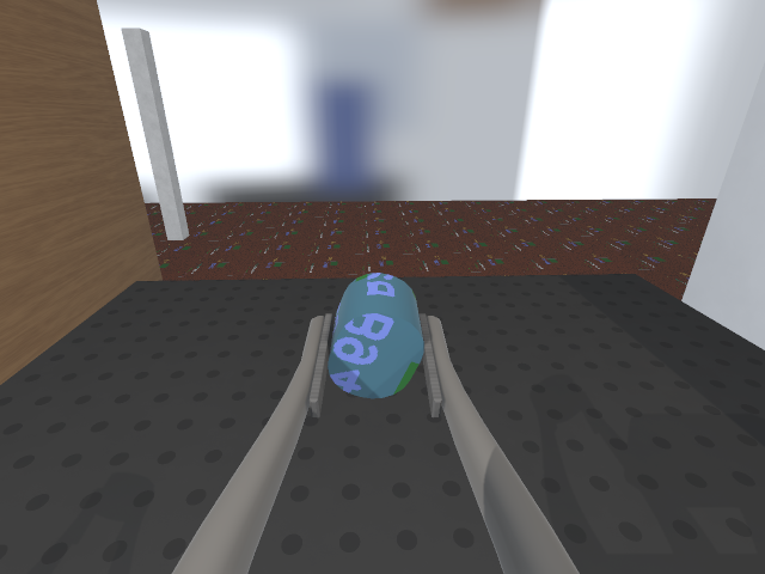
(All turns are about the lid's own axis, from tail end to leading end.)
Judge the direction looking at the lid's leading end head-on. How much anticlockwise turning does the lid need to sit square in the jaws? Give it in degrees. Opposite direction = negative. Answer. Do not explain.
-21

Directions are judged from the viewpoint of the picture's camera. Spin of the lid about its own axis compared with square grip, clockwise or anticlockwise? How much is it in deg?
21 deg clockwise
